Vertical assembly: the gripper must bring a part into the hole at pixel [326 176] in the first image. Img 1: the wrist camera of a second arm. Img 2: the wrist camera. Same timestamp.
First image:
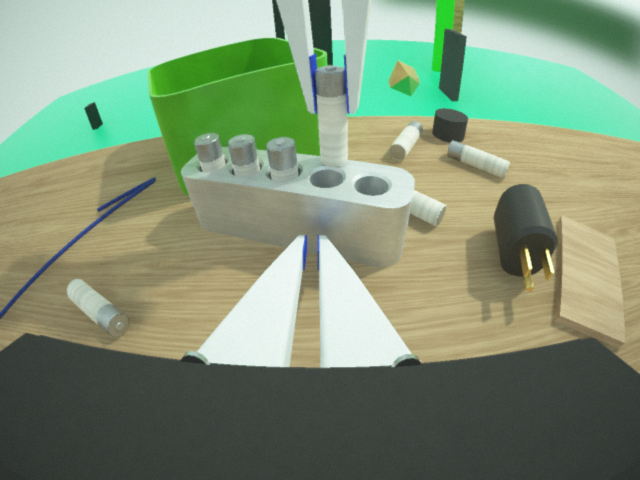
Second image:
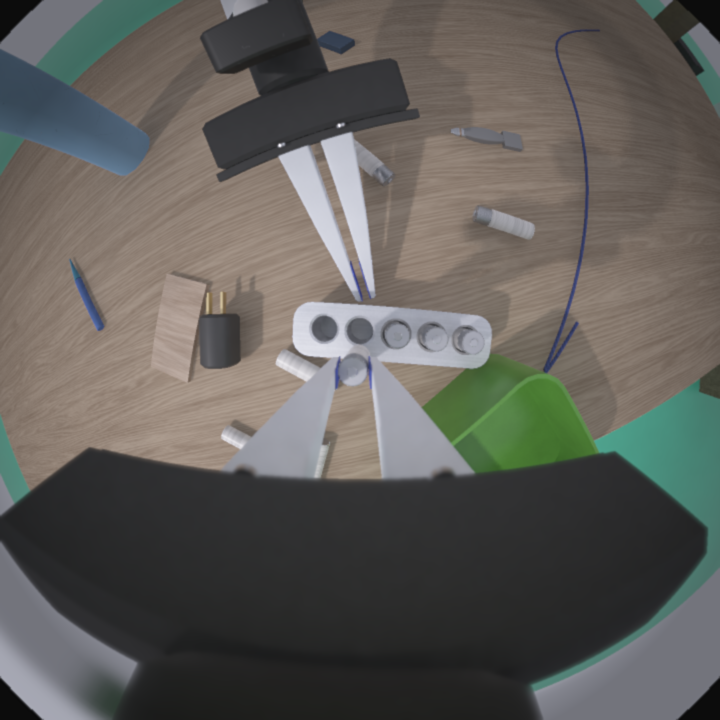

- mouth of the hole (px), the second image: [359, 331]
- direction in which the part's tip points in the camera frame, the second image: [0.06, -0.16, 0.98]
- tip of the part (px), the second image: [359, 355]
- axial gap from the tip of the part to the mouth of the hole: 0.0 cm
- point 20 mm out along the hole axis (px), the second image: [357, 333]
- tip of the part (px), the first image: [334, 160]
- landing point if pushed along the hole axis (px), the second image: [359, 355]
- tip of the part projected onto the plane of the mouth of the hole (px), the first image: [334, 160]
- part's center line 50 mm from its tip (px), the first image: [330, 69]
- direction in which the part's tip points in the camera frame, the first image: [0.05, 0.70, 0.71]
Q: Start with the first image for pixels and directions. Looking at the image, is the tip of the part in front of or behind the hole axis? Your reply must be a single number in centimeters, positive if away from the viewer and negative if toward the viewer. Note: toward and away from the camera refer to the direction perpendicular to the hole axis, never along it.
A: 1.5
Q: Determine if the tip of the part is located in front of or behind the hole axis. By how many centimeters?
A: behind, 1.5 cm
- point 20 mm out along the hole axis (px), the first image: [324, 140]
